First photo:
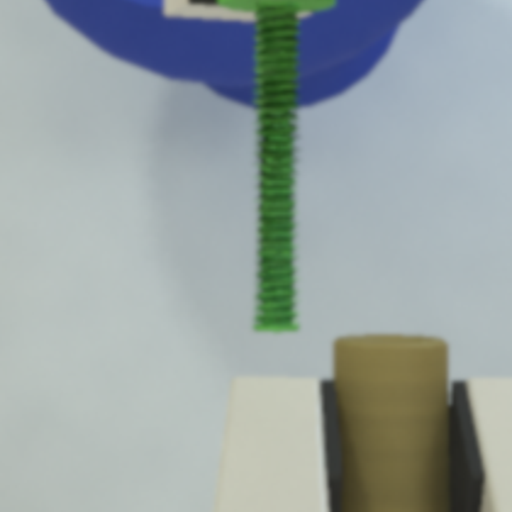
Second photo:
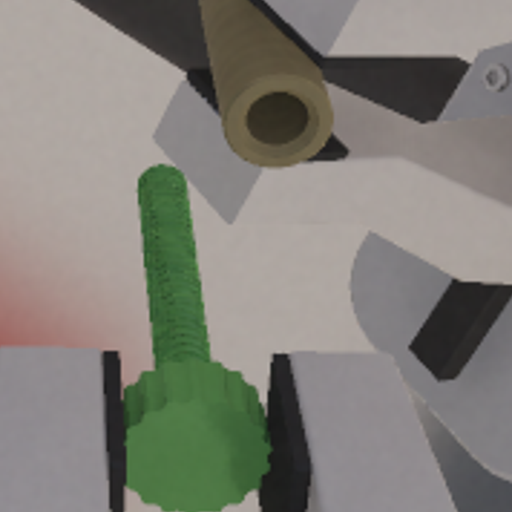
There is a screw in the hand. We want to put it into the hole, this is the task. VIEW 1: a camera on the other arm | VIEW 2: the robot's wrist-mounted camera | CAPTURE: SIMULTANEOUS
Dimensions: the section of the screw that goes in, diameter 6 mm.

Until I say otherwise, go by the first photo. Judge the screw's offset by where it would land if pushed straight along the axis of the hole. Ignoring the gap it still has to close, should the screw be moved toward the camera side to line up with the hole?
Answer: Yes
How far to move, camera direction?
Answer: 8.4 mm toward the camera.
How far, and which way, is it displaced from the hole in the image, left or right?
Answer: 13.3 mm left
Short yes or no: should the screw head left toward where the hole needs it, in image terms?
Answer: No
